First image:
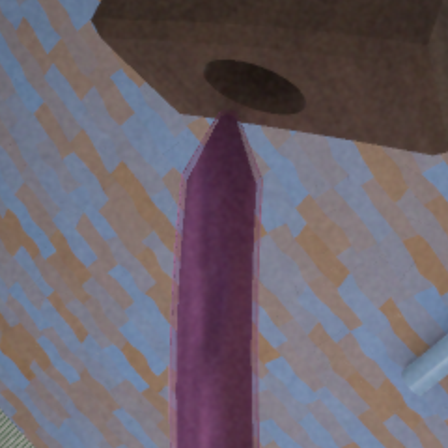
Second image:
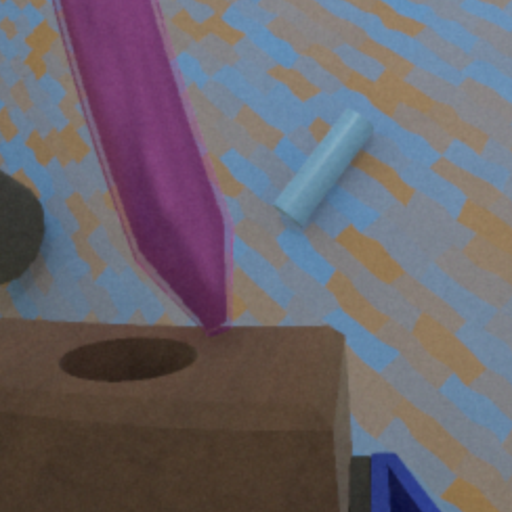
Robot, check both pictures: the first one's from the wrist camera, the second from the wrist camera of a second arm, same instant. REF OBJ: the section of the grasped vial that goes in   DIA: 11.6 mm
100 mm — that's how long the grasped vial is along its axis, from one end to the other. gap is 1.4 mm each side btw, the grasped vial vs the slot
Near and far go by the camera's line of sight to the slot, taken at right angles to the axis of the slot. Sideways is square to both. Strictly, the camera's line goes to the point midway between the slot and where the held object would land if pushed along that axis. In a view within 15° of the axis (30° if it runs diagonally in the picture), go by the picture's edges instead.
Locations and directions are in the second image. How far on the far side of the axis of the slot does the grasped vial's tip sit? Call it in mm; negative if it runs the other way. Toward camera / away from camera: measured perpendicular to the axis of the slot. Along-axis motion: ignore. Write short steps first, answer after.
The second image: tip at (219, 331), slot at (128, 357)
The first image: tip at (228, 114), slot at (253, 88)
Let g be the gap along the axis, d the offset away from the second image's camera, and s the offset to the right in the second image
s ≈ 9.9 mm
In the second image it looks 2.0 mm out along the axis: 0.95 g + 0.3 d - 0.02 s = 2.0
In the first image it looks -2.1 mm across the axis (right is positive): 0.77 d - 0.64 s = -2.1
Solving: g = 0.6 mm, d = 5.5 mm
=> 5.5
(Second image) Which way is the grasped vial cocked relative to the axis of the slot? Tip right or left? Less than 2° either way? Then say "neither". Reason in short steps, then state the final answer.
Tip at (219, 331)
30 mm back along its center line: (125, 71)
If it were straight, that would be at (206, 54)
The difference has a component of 80.7 px left
At about 9.16 px/mm, that's 80.7 / 9.16 = 8.8 mm
Its rear end leans asin(8.8 / 30) = 17° that way, so its tip points right
=> right
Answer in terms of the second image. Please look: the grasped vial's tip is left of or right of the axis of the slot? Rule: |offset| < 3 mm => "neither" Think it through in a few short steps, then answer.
Tip at (219, 331), slot at (128, 357)
Gap along the axis ≈ 0.6 mm
Pushed straight in, it lands at (219, 335)
Its miss has a component of 93.6 px right
Scale that way ≈ 9.44 px/mm
Offset = 93.6 / 9.44 = 9.9 mm
=> right
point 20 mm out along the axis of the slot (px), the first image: (199, 235)
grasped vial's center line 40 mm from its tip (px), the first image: (213, 398)
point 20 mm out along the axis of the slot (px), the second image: (111, 157)
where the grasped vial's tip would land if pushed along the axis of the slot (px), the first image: (229, 110)
